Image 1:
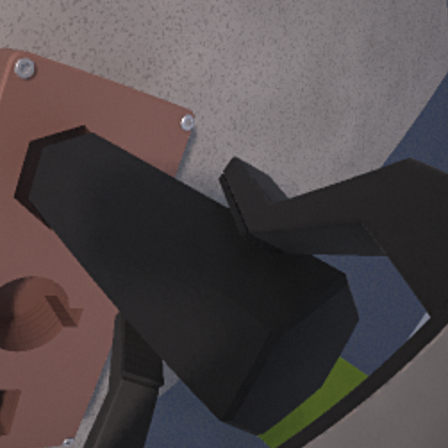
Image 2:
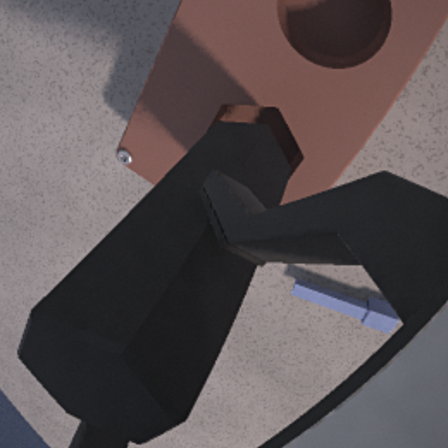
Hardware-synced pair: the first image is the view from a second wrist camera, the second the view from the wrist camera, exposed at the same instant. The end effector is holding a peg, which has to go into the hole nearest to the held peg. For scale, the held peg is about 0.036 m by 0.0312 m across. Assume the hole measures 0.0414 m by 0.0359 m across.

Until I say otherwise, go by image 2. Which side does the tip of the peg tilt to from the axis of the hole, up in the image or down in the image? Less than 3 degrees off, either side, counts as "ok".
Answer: ok
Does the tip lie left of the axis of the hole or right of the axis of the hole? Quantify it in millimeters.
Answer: left, 0.7 mm
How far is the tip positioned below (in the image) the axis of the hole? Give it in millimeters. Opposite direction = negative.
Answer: 1.7
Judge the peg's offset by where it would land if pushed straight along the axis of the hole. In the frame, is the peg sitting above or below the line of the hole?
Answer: Below
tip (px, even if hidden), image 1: (75, 180)
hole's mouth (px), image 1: (66, 179)
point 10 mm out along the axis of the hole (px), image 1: (77, 188)
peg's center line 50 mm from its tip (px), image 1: (151, 244)
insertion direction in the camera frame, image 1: [-0.50, -0.28, 0.82]
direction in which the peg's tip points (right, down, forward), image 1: [-0.50, -0.28, 0.82]
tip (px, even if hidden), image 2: (243, 162)
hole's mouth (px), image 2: (249, 152)
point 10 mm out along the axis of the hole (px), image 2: (243, 162)
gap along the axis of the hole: 6.6 mm
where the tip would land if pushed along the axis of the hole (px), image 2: (247, 155)
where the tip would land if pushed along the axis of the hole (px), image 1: (68, 174)
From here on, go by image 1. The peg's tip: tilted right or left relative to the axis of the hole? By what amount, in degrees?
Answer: 0 degrees
